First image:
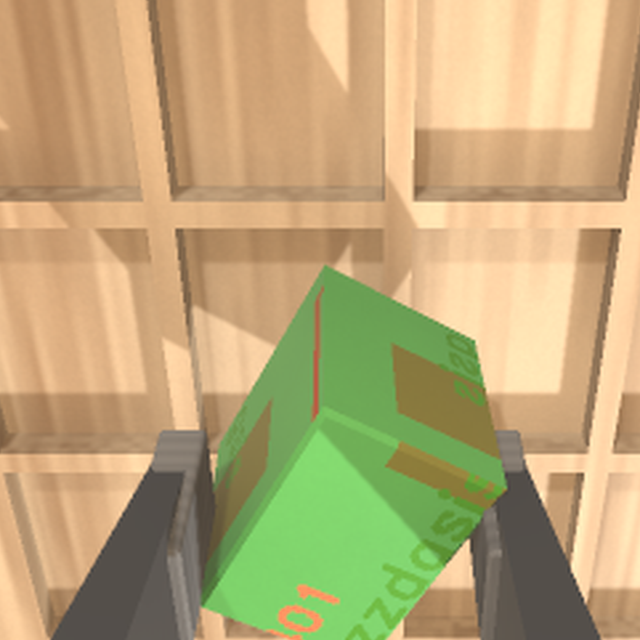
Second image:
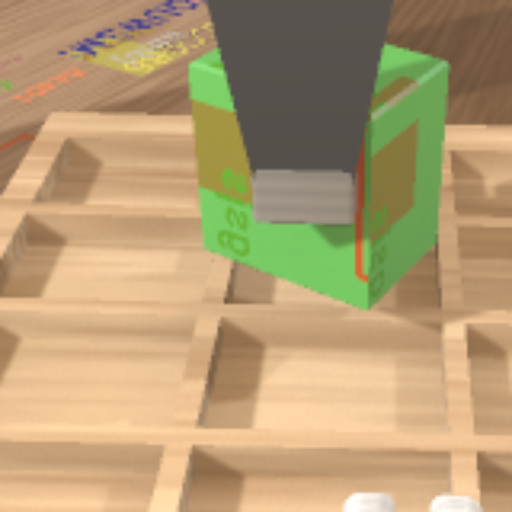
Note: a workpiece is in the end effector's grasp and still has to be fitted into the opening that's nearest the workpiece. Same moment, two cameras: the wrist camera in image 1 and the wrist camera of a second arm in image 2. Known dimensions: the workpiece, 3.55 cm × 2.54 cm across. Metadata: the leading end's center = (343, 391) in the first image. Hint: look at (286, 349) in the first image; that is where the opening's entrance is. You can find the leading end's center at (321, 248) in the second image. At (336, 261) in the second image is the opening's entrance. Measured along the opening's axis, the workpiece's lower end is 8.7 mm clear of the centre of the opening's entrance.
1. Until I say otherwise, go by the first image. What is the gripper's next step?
Roll the workpiece 29.8° anticlockwise, as seen from its back end. Move the workpiece 9.4 mm to the left. Then guide it straight in.
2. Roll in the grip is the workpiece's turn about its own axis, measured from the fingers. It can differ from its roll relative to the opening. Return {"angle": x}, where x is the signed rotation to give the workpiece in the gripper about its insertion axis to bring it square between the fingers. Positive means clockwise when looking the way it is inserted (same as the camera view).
{"angle": -29.8}
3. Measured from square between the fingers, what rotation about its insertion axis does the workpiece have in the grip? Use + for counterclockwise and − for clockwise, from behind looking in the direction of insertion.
-29.8°
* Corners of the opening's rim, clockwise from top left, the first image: (174, 228), (384, 228), (383, 453), (202, 453)
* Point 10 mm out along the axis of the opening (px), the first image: (282, 382)
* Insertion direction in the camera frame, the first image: [0.00, -0.61, 0.79]
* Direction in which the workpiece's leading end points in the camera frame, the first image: [-0.03, -0.60, 0.80]
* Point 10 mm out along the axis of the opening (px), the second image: (336, 218)
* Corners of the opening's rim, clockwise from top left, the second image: (242, 219), (437, 224), (442, 309), (223, 303)
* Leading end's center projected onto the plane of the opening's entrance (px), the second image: (322, 287)
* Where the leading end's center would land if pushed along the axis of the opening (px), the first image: (344, 362)
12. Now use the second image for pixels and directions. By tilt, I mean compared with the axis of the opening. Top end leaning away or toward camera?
toward
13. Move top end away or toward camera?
away
